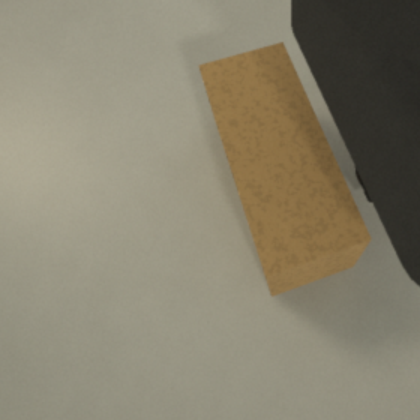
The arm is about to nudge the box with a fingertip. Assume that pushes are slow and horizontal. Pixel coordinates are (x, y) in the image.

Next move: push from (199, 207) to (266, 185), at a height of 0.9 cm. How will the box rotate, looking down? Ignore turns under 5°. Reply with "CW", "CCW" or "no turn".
no turn
